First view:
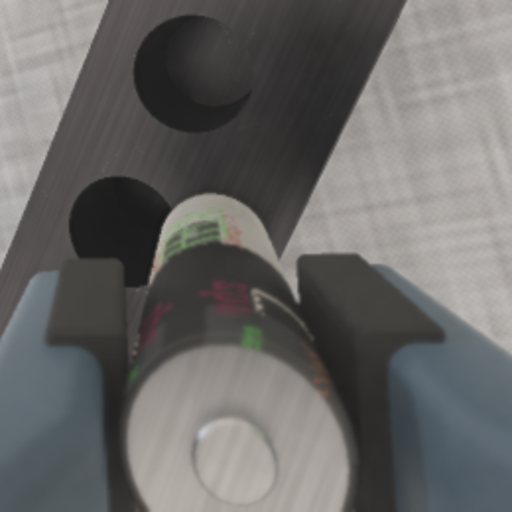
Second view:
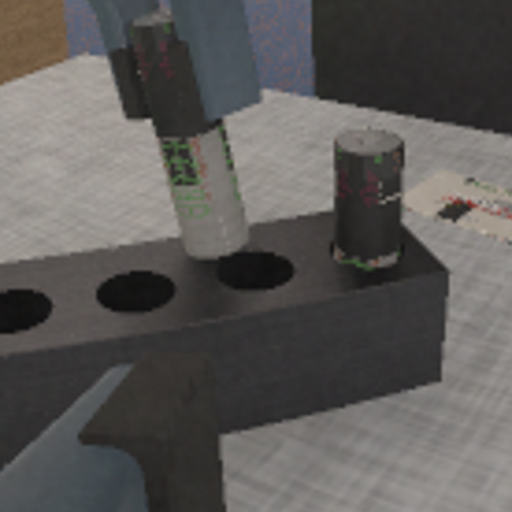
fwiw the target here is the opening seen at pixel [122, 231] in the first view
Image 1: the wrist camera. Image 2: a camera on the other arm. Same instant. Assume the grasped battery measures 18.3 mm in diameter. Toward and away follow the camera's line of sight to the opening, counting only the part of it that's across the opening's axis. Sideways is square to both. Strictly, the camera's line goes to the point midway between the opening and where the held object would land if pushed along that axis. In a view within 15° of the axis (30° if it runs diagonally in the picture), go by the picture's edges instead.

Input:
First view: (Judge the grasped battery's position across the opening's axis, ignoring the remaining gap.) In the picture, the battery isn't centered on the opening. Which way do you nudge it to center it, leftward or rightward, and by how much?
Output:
Leftward, 15 mm

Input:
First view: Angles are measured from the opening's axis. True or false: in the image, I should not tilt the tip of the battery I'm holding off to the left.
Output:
True

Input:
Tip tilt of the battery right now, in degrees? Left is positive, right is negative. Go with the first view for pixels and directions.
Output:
+4.0°

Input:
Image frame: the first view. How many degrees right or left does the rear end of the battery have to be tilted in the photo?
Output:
4.0° left.

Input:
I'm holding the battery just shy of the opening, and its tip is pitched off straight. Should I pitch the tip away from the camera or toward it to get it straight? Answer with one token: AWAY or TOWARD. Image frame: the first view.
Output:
TOWARD

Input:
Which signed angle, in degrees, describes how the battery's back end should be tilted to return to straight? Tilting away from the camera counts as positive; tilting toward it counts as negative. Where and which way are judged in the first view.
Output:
+8.8°
